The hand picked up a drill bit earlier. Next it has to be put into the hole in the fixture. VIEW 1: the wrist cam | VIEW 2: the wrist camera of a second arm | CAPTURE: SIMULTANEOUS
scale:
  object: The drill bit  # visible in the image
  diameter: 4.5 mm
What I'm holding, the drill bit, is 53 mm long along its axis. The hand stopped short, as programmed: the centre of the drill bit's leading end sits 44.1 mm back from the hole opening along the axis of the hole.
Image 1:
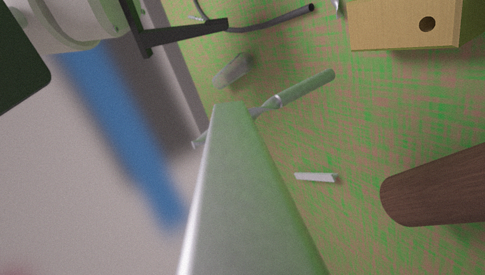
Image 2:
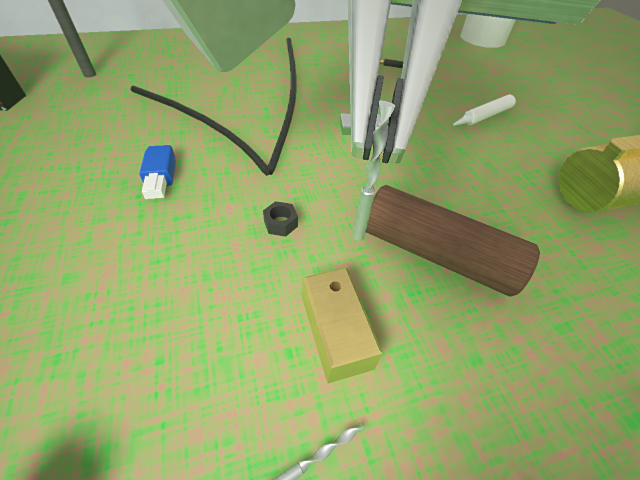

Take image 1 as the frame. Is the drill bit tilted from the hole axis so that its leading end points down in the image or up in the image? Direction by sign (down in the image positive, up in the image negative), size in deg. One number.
0
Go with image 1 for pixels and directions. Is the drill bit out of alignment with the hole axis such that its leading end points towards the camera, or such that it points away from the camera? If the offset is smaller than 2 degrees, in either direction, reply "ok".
ok
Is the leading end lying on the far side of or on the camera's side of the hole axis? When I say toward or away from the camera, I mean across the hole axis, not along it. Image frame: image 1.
Far side
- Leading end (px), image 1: (331, 73)
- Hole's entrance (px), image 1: (426, 24)
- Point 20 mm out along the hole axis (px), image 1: (393, 41)
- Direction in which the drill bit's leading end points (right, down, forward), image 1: [0.83, -0.45, 0.32]
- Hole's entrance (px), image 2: (335, 286)
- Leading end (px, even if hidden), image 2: (358, 236)
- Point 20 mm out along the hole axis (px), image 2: (339, 262)
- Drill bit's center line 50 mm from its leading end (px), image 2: (384, 114)
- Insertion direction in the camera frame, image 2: [-0.05, 0.64, 0.76]
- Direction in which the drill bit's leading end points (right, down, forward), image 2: [-0.05, 0.64, 0.76]
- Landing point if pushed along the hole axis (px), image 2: (345, 296)
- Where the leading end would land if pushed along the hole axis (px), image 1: (409, 33)
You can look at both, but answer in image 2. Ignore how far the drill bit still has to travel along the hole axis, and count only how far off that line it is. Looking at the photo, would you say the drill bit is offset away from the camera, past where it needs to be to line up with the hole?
No
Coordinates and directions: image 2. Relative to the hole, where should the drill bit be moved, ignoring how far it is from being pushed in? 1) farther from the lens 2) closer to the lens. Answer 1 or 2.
1
